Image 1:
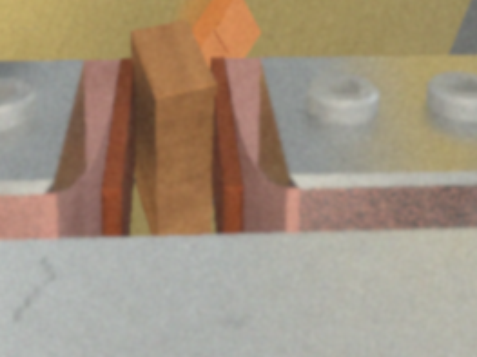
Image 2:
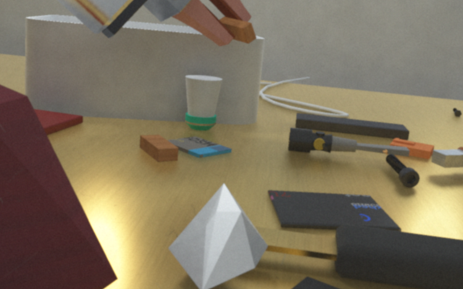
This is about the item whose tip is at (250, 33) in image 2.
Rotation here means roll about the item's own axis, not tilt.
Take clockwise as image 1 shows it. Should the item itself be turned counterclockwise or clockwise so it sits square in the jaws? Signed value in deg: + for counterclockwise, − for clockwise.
-17
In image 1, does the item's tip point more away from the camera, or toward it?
Away
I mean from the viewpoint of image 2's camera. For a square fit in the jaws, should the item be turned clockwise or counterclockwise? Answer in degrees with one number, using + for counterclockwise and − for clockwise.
17
